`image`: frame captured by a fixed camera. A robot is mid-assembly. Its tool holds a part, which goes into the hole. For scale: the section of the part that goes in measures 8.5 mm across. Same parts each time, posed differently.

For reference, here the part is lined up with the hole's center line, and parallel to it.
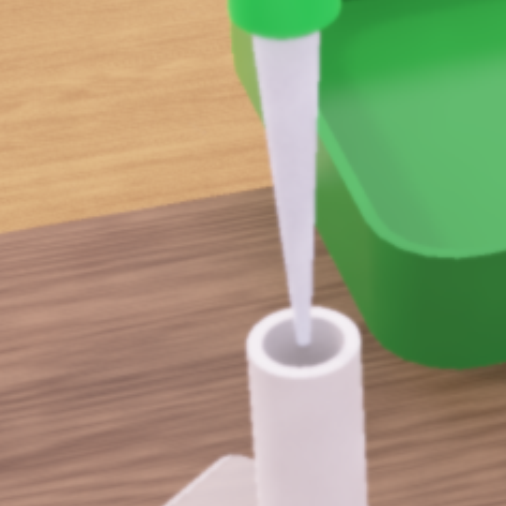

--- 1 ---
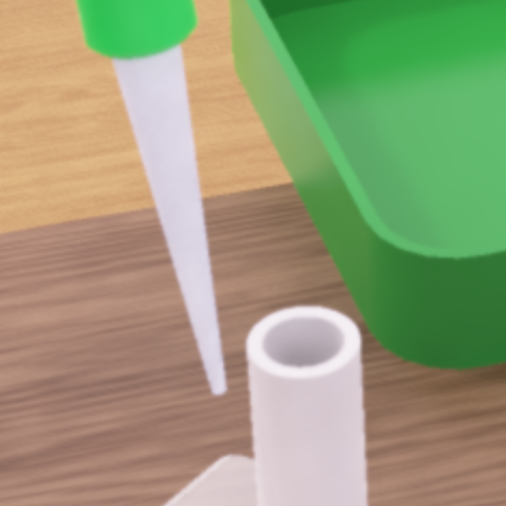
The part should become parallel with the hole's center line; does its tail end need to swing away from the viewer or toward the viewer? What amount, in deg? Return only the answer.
Toward, 8°
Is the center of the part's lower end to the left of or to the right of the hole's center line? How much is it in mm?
Left, 11 mm
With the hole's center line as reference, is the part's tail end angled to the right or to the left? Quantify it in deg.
Left, 7°
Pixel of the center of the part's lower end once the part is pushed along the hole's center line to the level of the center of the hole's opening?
(219, 392)
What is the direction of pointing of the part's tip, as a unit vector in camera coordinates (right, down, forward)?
[0.10, 0.89, 0.45]
